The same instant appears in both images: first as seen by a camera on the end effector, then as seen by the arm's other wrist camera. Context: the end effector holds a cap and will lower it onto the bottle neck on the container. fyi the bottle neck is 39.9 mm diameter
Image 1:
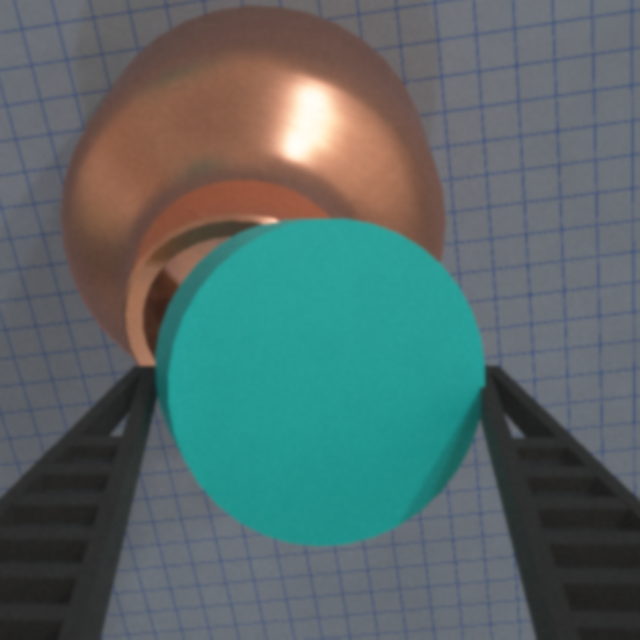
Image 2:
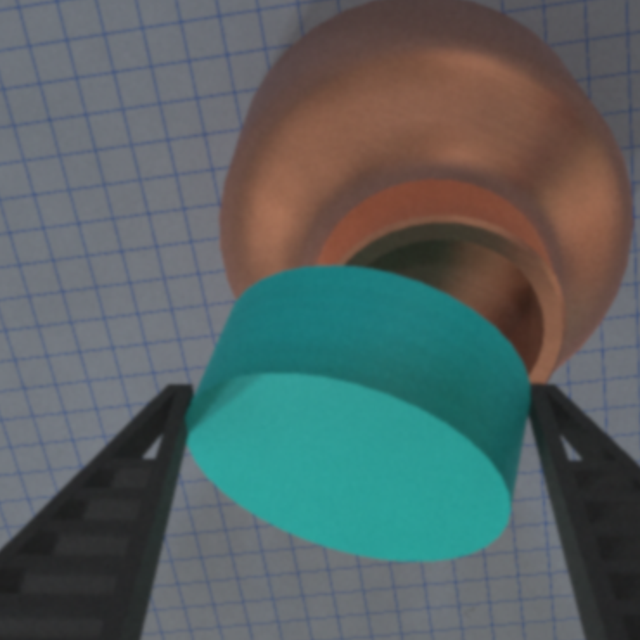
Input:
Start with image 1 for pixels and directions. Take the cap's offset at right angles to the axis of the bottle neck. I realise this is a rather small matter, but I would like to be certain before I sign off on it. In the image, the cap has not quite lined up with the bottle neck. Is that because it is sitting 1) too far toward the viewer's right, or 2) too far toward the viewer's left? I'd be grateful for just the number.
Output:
1

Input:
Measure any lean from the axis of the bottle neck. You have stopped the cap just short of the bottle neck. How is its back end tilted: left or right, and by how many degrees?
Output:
Right, 13°

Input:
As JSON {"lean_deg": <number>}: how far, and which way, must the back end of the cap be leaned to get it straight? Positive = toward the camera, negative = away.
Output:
{"lean_deg": -25}
